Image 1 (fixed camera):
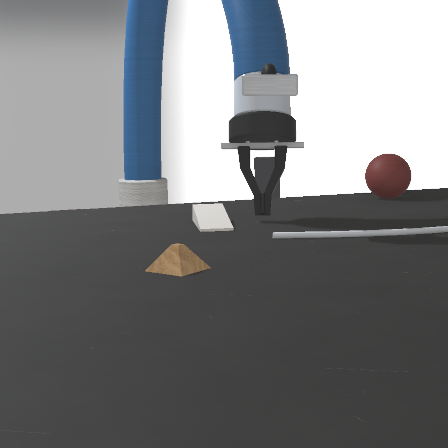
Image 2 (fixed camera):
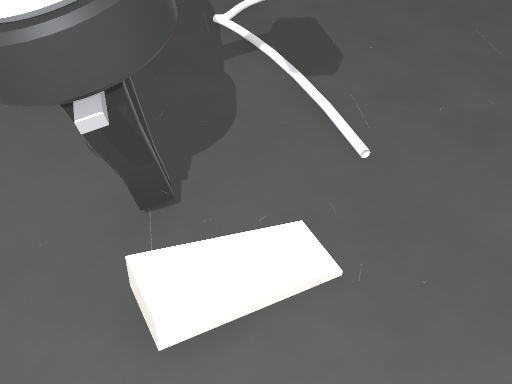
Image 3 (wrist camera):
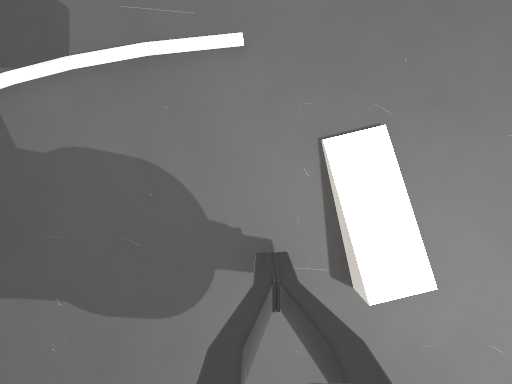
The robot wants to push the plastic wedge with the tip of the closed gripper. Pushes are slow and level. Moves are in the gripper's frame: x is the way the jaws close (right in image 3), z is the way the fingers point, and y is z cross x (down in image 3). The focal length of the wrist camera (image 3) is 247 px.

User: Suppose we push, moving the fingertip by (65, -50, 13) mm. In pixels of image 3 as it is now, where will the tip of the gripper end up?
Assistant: (386, 171)

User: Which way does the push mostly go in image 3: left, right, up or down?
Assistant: right

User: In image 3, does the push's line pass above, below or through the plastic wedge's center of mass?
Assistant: Above it

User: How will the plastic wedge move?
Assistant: It slides, and turns clockwise by about 40° (seen from above).
